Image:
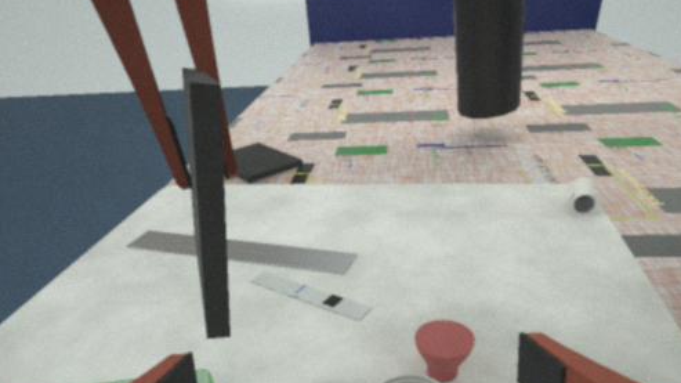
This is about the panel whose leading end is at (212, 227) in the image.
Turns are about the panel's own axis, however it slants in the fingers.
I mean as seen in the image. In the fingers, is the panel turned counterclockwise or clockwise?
Clockwise
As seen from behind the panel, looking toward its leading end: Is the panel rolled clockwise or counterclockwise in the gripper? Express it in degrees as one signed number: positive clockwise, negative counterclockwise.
-15
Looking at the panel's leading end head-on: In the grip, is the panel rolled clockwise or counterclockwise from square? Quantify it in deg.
Clockwise, 15 deg
